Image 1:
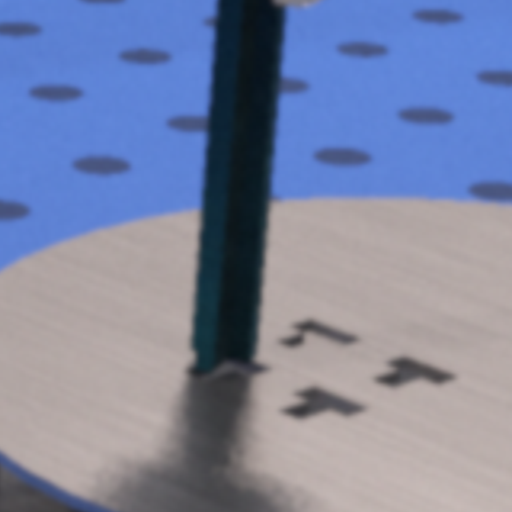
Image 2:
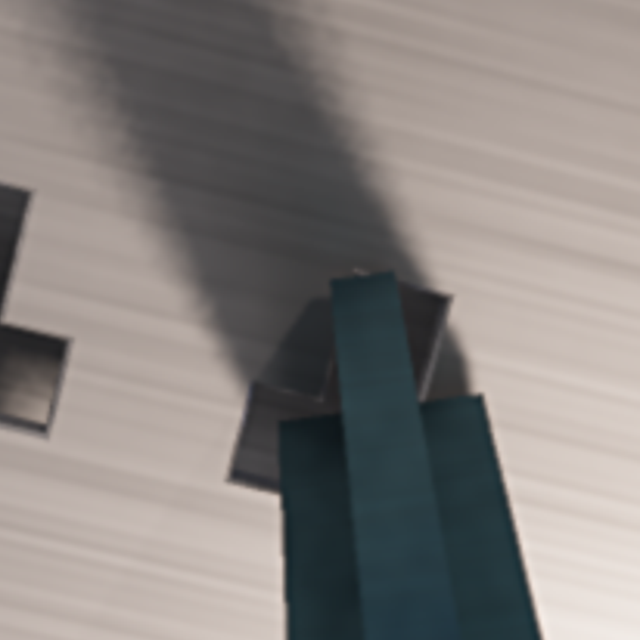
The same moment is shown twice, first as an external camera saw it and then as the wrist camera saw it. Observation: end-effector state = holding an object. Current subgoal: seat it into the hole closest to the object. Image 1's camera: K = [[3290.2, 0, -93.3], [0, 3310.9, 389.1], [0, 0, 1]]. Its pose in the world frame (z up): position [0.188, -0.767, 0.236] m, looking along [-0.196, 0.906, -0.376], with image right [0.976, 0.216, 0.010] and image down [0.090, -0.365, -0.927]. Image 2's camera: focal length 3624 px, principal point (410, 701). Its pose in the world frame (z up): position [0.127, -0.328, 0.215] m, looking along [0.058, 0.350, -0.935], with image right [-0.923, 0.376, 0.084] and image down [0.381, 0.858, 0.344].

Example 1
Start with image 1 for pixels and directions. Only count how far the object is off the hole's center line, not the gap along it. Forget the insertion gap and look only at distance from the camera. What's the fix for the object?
Move it away from the camera.
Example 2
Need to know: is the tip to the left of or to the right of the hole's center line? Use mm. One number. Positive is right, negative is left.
-1
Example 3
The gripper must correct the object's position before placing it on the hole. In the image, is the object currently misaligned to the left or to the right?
To the left
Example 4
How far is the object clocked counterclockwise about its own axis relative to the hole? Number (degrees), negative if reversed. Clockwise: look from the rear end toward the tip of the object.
23
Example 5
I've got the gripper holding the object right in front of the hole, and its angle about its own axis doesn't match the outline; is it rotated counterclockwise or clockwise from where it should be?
It's rotated 23° counterclockwise from where it should be.
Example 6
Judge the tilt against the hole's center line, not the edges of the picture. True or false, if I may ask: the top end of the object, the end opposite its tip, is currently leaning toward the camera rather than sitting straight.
True
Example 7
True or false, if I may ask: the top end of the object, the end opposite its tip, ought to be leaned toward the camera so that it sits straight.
False
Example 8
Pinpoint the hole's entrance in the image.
(220, 366)
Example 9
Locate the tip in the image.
(215, 362)
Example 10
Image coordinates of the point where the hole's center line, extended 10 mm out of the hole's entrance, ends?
(223, 307)
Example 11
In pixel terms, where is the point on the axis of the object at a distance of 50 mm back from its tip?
(239, 61)
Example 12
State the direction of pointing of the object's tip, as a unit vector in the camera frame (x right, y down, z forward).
[-0.04, 0.91, 0.41]
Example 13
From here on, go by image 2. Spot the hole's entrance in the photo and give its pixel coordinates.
(372, 397)
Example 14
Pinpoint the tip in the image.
(375, 373)
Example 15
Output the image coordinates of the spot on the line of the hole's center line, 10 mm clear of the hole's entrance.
(388, 453)
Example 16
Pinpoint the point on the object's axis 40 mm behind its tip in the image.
(411, 628)
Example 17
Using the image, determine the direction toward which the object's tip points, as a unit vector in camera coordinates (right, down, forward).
[-0.04, -0.33, 0.94]
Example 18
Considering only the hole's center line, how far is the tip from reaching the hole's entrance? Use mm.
1 mm
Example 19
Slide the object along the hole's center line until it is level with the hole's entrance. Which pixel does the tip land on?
(373, 367)
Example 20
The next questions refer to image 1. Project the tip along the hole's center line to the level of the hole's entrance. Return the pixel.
(215, 369)
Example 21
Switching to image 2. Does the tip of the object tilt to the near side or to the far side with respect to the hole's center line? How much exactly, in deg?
Far side, 1°
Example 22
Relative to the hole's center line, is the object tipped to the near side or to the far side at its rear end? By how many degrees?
Near side, 1°
